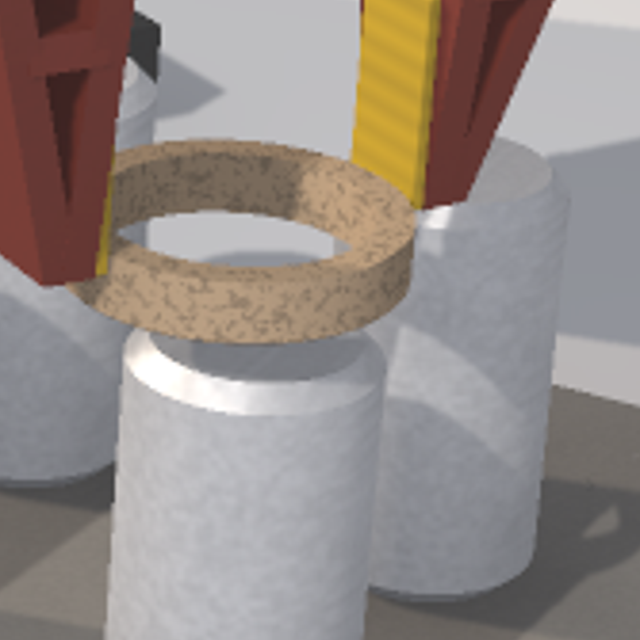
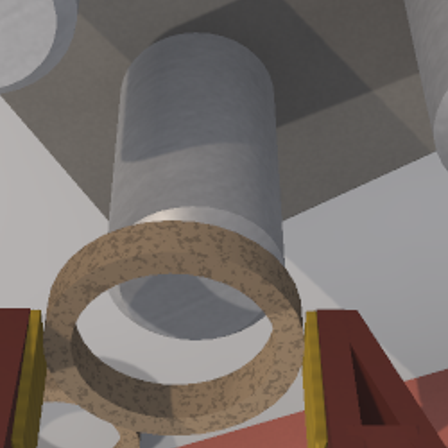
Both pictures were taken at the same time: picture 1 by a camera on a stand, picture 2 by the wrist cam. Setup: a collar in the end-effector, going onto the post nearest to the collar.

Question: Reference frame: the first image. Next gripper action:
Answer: Move the collar 2.5 mm to the right. Then slide it straight on.
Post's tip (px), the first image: x=257, y=335
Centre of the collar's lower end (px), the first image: x=232, y=268
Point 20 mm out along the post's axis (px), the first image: x=274, y=117
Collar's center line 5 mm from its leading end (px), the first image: x=236, y=214
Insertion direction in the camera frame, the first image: [-0.09, 0.95, 0.29]
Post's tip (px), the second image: x=194, y=287
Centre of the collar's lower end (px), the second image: x=174, y=316
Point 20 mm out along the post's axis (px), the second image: x=193, y=410
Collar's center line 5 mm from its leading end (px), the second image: x=174, y=346
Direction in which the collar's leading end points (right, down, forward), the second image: [0.00, -0.66, 0.75]
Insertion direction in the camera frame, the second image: [0.00, -0.66, 0.75]
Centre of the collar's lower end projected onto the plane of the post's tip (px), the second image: x=176, y=280
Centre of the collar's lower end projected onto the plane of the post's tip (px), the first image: x=227, y=335
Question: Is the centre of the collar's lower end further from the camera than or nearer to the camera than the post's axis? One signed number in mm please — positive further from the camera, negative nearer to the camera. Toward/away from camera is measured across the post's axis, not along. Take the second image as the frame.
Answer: -1.0
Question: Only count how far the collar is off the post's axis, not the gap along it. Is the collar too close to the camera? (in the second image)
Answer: Yes.
